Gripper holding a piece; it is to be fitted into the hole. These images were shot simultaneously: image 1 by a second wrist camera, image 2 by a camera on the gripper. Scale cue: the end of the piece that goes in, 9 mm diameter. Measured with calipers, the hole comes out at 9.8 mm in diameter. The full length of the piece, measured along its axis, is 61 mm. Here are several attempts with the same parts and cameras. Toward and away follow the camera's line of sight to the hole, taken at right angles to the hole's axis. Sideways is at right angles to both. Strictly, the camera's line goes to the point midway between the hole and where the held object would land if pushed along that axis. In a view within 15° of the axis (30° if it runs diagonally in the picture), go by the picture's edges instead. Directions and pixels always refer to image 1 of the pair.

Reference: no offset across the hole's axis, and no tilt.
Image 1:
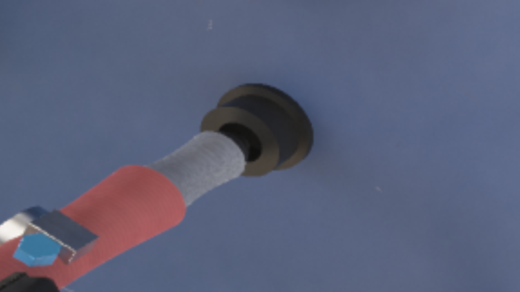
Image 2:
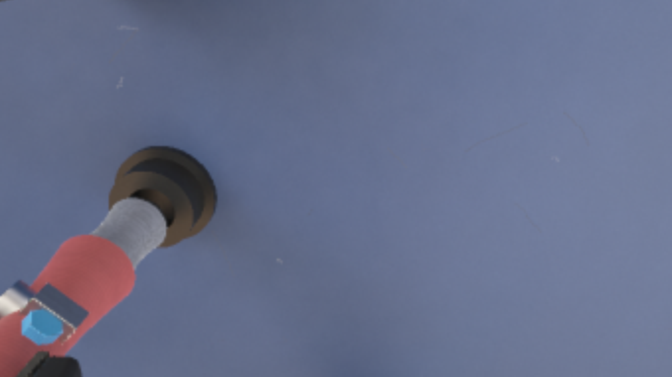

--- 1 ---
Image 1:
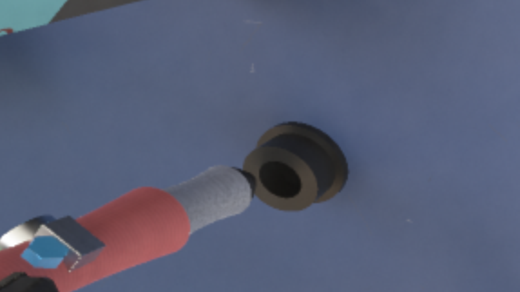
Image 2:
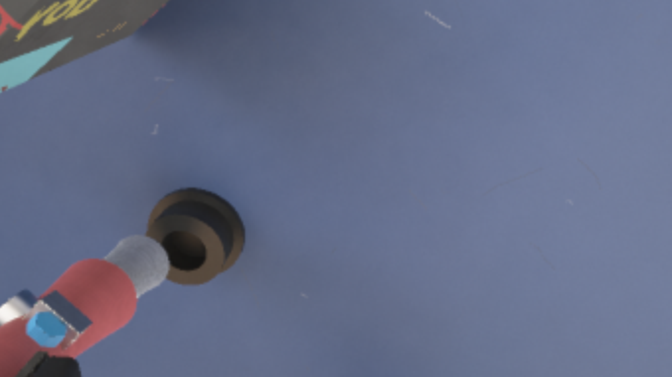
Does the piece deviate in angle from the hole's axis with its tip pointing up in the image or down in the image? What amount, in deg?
Down, 9°
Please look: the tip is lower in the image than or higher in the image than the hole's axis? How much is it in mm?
Higher, 3.9 mm
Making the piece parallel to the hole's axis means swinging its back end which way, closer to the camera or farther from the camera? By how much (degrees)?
Farther, 6°
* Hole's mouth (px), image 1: (280, 179)

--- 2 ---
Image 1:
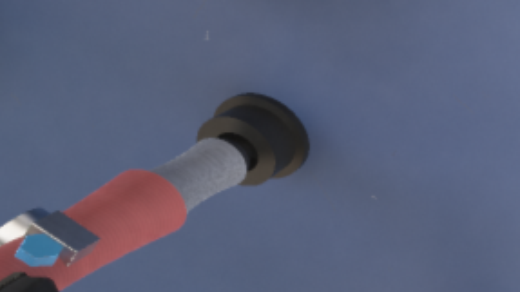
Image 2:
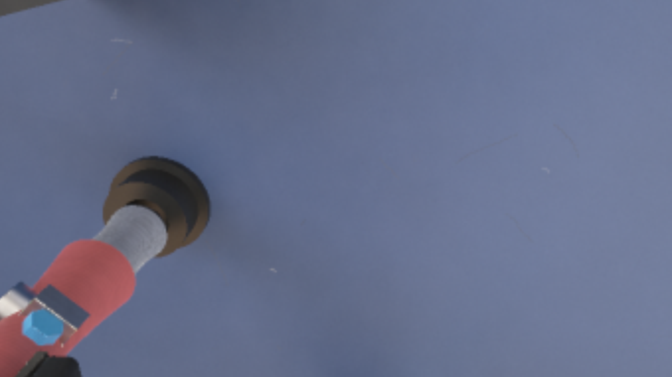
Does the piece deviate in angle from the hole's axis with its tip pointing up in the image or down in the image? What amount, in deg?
Down, 2°
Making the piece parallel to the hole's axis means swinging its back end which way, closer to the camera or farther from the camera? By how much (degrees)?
Farther, 1°
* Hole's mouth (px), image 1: (236, 152)

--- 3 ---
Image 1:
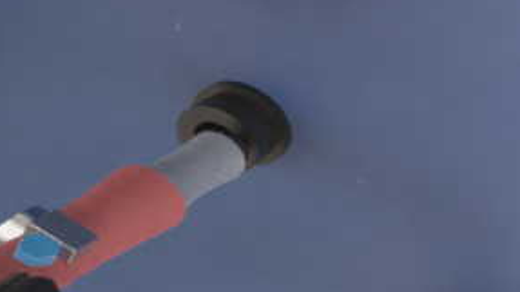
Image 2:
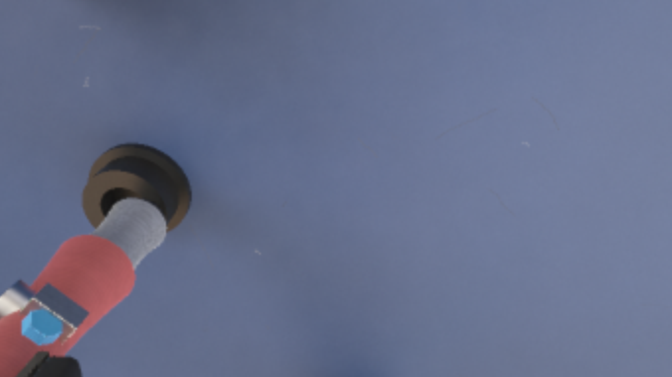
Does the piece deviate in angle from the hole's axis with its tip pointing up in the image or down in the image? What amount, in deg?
Down, 3°
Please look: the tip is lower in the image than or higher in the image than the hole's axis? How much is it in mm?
Lower, 2.8 mm
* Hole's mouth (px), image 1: (216, 141)

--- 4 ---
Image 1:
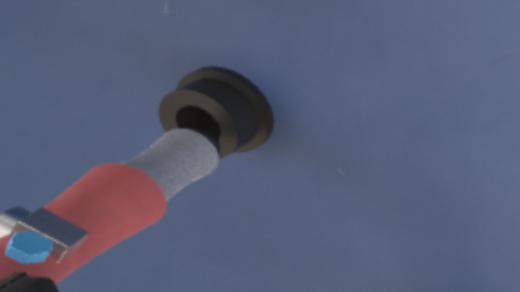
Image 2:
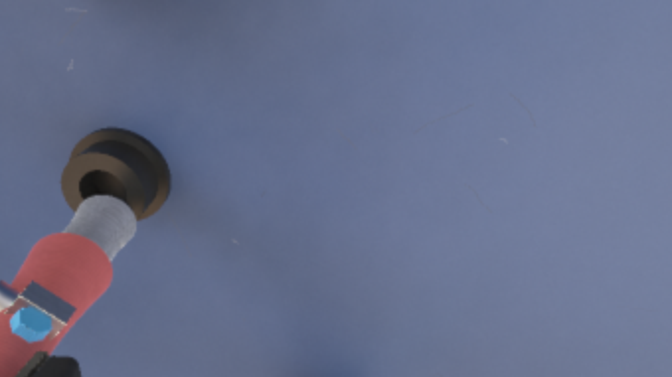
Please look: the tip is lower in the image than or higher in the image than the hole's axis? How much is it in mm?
Lower, 3.5 mm
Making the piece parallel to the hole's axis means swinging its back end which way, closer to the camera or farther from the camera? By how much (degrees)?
Farther, 6°
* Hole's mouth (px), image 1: (198, 125)

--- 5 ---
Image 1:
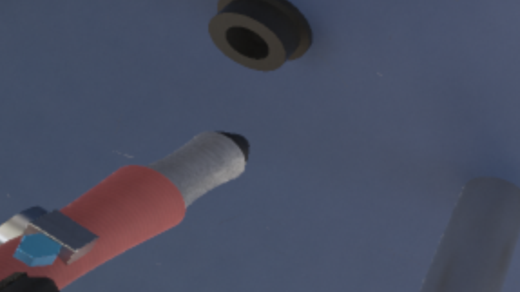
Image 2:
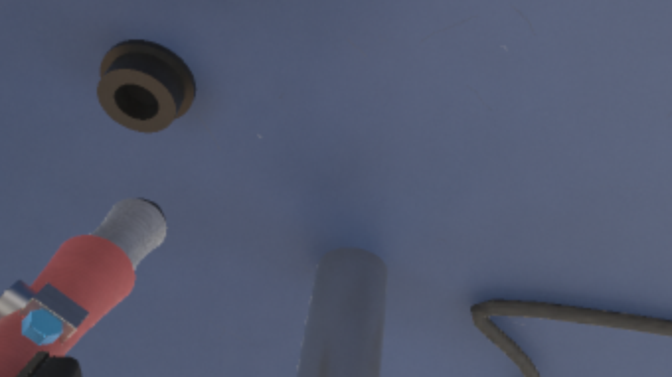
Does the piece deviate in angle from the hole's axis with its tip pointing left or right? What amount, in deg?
Right, 15°
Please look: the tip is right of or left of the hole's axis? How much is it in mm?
Right, 12.2 mm
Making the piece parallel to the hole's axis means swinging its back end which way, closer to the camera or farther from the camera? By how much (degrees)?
Farther, 12°
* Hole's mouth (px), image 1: (247, 43)
